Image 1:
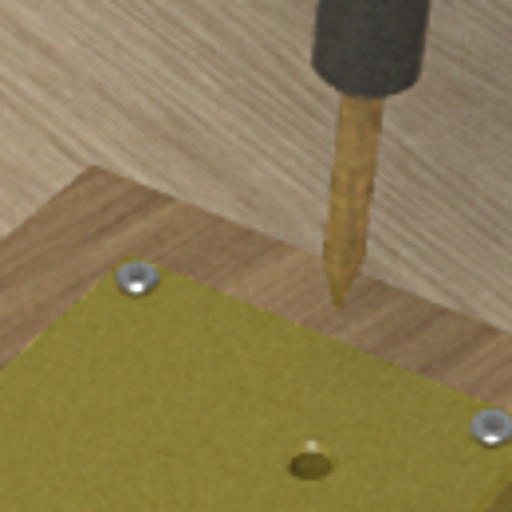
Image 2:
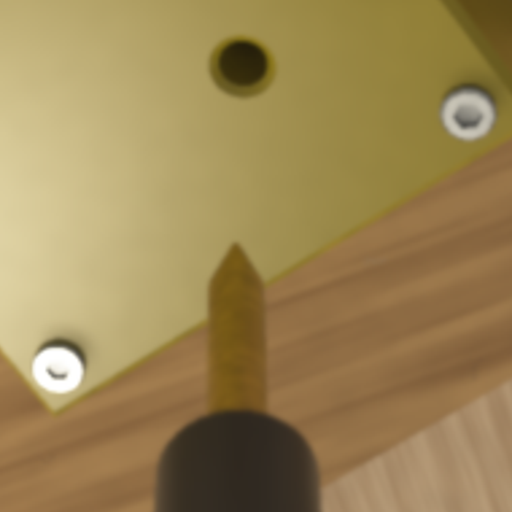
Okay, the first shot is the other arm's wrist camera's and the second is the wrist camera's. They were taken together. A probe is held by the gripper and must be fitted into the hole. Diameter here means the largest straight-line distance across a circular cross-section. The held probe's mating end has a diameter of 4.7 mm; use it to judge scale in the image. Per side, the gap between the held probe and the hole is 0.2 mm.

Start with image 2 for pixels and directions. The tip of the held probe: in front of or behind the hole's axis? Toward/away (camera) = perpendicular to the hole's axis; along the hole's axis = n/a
Behind

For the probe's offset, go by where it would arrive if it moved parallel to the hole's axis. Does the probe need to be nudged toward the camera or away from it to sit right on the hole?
Toward it

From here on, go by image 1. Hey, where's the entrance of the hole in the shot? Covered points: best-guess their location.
[310, 460]

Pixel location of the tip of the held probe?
[337, 306]

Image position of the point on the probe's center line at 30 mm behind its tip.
[364, 83]

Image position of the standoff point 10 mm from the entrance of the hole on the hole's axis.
[308, 400]

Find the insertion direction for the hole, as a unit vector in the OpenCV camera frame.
[-0.02, 0.73, 0.68]

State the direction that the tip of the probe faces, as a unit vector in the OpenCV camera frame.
[-0.12, 0.75, 0.65]

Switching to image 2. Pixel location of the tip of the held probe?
[235, 245]

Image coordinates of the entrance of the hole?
[242, 66]

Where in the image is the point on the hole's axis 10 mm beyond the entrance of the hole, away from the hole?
[231, 110]

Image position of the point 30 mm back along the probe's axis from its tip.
[237, 458]

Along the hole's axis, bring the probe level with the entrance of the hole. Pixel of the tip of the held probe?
[265, 107]

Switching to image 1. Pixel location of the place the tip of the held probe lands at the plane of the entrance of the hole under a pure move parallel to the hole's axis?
[340, 479]

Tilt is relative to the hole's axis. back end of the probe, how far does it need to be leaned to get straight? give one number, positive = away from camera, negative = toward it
-2°

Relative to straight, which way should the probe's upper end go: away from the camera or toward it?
Its upper end should go toward the camera.
